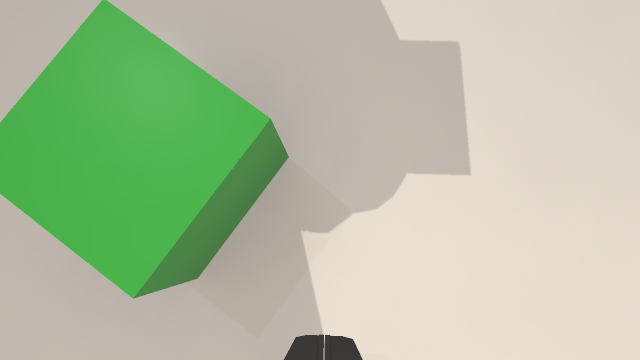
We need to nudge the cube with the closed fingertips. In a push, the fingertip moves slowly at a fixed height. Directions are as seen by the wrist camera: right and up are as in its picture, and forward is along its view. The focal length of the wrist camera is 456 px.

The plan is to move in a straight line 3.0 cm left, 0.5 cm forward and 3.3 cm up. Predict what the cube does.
It slides along with almost no turn.

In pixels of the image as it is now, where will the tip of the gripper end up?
(198, 198)

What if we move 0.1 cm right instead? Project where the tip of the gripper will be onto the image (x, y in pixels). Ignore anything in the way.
(327, 341)

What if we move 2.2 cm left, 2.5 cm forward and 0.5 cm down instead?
(245, 328)

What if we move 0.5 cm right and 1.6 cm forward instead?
(343, 320)

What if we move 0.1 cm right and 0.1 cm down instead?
(327, 348)
